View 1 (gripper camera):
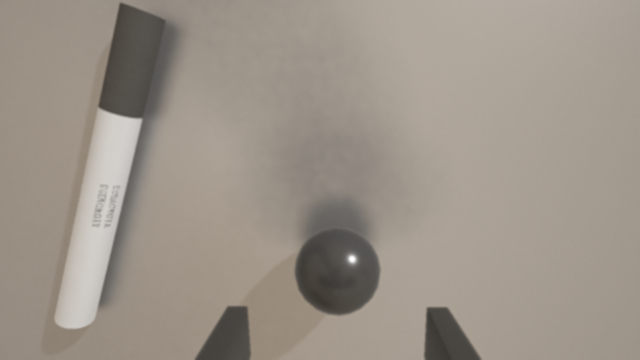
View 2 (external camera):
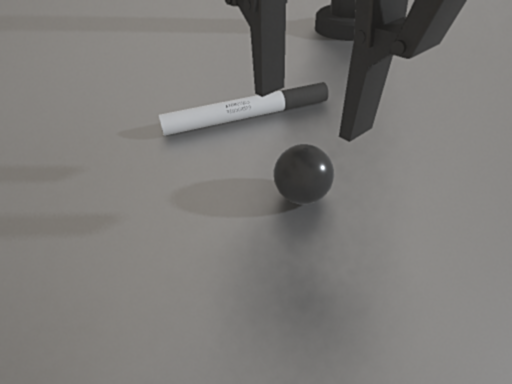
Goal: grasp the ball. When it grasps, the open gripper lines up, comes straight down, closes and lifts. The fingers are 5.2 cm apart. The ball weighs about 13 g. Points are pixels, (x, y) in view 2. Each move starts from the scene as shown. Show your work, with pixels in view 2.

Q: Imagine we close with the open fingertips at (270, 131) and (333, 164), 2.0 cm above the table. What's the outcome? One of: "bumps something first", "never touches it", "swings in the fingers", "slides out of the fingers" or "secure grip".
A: Way in: a finger hits the ball at (327, 158).
Answer: bumps something first

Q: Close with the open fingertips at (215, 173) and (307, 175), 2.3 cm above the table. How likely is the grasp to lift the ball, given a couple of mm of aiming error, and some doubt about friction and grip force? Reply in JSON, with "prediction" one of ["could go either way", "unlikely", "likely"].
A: Way in: a finger hits the ball at (308, 150).
Answer: {"prediction": "unlikely"}

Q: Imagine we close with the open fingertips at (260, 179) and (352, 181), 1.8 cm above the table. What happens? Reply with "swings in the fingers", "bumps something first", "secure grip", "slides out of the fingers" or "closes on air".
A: Way in: clear.
The fingers overlap it by 1.7 cm from their tips.
Width at the pads: 3.4 cm
Once gripped, the pads press on it head-on.
Weight: about 13 g
Center of mass: (303, 174), 0.6 cm horizontally from the middle of where it's gripped
The pads can hold that.
Answer: secure grip

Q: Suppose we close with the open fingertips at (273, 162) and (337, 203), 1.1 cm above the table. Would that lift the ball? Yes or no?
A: Way in: clear.
The fingers overlap it by 2.4 cm from their tips.
Width at the pads: 3.4 cm
Once gripped, the pads press on it head-on.
Weight: about 13 g
Center of mass: (303, 174), 0.1 cm horizontally from the middle of where it's gripped
The pads can hold that.
Answer: Yes

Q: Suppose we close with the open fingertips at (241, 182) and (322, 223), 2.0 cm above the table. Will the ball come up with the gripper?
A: Way in: clear.
Between the pads: nothing. They close 0.3 cm to the side of it.
Answer: No.

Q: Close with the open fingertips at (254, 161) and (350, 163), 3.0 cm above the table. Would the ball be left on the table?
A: Way in: clear.
The fingers overlap it by 0.5 cm from their tips.
They meet a corner or a slope.
That's too steep for friction to hold.
Answer: Yes.
